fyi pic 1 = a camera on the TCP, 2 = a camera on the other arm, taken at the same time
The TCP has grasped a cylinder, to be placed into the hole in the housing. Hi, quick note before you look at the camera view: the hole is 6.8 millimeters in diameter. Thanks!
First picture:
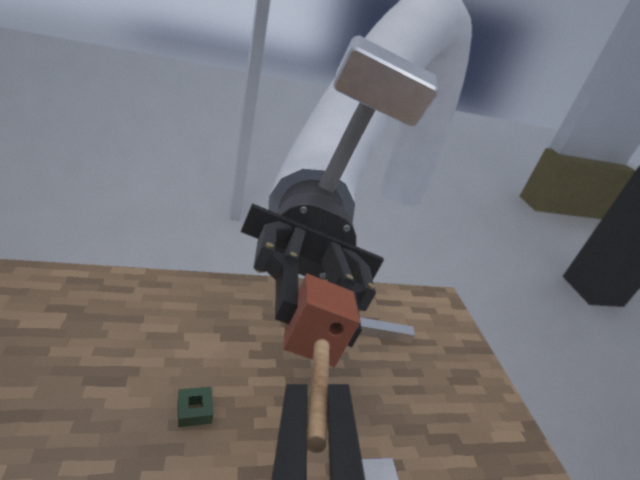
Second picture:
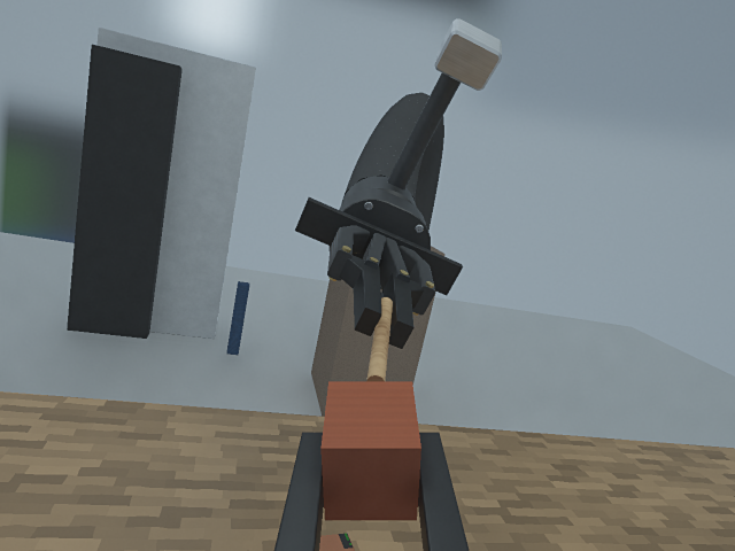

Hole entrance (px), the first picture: (336, 329)
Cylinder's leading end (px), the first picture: (321, 345)
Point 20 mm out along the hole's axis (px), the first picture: (339, 355)
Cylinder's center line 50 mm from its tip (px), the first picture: (317, 428)
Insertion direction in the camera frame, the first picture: [-0.04, -0.37, 0.93]
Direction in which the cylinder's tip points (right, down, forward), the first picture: [0.04, -0.31, 0.95]
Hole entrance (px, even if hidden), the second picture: (356, 399)
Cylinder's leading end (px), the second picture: (375, 382)
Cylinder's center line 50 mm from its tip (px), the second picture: (384, 311)
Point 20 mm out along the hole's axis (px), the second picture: (357, 364)
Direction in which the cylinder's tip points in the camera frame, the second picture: [-0.10, 0.45, -0.89]
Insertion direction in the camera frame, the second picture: [0.00, 0.42, -0.91]
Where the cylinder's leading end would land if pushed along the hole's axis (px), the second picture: (376, 406)
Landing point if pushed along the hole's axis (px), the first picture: (320, 329)
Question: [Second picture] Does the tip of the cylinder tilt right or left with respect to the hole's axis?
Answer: Left
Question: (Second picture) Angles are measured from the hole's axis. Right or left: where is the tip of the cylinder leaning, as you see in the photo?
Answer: left
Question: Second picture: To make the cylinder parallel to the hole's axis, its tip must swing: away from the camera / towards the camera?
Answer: Towards
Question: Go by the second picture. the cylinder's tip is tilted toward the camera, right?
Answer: no
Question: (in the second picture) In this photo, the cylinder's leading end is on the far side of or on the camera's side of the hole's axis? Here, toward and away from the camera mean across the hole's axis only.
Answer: Far side
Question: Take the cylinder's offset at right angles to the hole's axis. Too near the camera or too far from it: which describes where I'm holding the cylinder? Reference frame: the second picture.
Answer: Too far from it.
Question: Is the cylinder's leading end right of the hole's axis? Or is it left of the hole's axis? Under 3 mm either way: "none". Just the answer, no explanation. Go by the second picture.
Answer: Right
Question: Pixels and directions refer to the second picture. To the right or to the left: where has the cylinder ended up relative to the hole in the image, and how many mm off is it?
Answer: To the right, 6.7 mm
